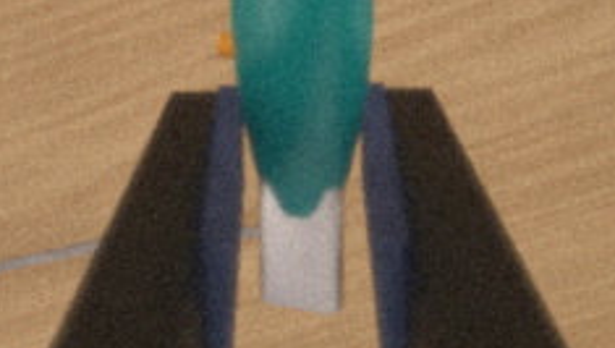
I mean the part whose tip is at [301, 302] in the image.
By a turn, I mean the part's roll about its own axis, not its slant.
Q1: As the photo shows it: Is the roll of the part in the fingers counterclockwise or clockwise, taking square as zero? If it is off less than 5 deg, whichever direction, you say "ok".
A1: Clockwise

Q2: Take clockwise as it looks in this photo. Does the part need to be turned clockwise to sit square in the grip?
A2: No

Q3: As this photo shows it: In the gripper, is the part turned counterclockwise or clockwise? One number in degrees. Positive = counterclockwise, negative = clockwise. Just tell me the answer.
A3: -18
